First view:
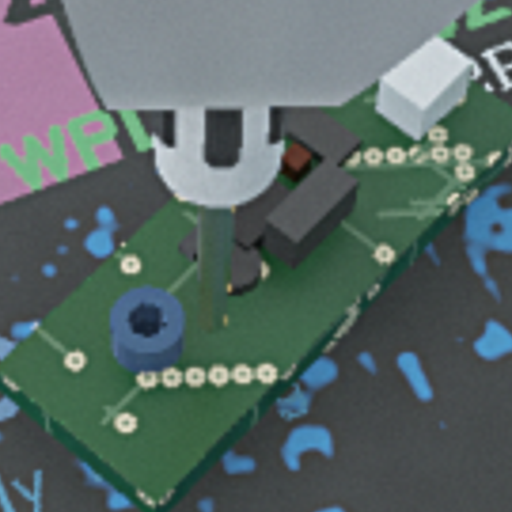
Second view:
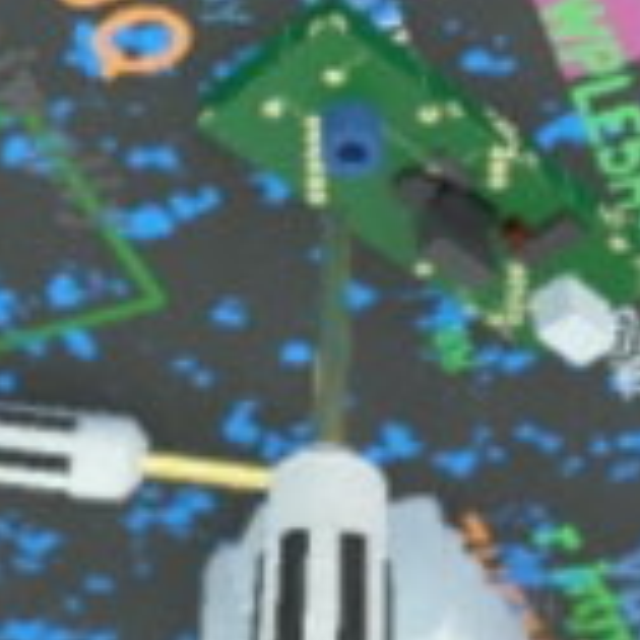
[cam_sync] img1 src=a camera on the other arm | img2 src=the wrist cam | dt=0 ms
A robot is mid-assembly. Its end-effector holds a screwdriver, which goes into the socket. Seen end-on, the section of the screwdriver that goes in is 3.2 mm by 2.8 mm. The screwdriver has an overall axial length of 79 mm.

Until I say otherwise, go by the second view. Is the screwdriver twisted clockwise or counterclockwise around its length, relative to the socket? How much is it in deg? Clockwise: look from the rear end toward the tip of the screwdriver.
Hard to tell from this view: probably between 48° clockwise and 17° clockwise. I'd look again from closer, or from another side.
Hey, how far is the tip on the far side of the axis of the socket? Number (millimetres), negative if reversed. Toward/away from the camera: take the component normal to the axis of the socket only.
6.4
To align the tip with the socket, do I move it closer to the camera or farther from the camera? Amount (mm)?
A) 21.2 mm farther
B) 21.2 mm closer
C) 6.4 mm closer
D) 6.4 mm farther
C
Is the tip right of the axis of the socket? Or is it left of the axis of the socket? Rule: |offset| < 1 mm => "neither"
Left
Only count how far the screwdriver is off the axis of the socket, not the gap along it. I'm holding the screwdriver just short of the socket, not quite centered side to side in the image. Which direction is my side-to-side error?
Leftward.
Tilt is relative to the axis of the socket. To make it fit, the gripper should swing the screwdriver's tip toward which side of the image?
Left
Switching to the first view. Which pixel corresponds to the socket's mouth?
[147, 319]
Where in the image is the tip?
[212, 320]
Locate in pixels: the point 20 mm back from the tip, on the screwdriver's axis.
[215, 225]
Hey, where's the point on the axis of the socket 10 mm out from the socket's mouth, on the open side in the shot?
[145, 271]
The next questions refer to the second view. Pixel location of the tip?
[336, 211]
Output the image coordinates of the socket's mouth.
[351, 154]
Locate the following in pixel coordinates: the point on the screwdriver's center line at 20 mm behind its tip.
[331, 361]
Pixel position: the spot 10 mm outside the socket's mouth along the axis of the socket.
[353, 222]
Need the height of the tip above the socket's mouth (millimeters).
2.5
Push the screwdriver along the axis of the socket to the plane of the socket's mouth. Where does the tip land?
[336, 195]
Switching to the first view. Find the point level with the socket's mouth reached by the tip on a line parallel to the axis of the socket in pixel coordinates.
[212, 332]
